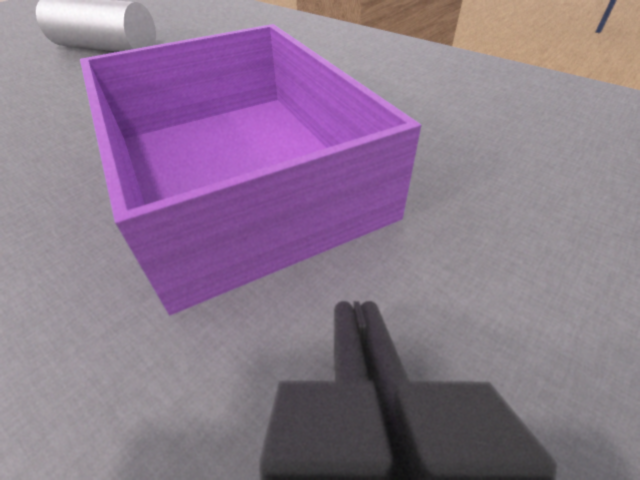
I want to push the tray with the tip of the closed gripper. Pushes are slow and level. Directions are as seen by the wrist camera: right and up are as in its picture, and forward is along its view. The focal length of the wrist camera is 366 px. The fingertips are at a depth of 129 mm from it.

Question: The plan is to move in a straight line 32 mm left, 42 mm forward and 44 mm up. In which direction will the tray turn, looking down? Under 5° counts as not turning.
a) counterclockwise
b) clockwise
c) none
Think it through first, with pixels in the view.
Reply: The push goes from (356, 333) to (279, 217).
In the view, it goes mostly up.
The center of mass is at (236, 147). Projected to the push's height, it's at (238, 160).
The push's line passes through the center of mass.
Pushing up, through the center of mass, slides it with almost no turn.
Answer: c
